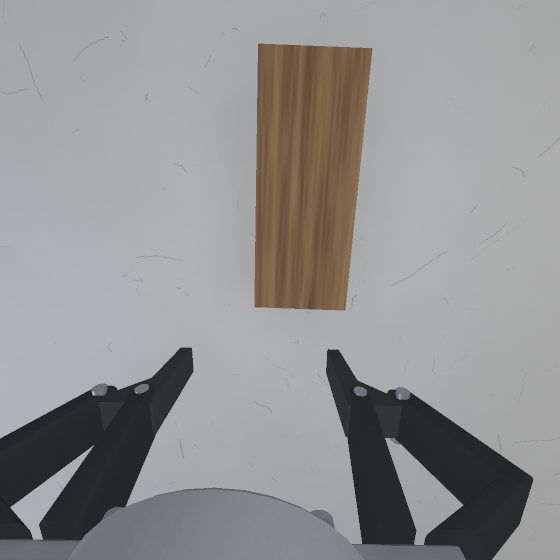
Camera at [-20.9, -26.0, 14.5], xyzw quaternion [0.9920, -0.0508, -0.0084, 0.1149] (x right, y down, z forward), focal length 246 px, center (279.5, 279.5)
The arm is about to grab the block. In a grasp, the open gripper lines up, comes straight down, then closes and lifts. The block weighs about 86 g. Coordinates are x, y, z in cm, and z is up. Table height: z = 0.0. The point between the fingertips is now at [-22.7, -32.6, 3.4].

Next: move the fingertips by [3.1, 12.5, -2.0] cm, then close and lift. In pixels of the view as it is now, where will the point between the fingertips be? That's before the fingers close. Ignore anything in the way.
[297, 88]

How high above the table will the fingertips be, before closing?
1.4 cm

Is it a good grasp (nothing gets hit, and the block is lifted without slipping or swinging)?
Yes

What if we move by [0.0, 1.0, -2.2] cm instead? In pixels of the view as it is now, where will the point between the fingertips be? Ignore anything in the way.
[260, 324]

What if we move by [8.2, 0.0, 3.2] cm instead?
[475, 388]
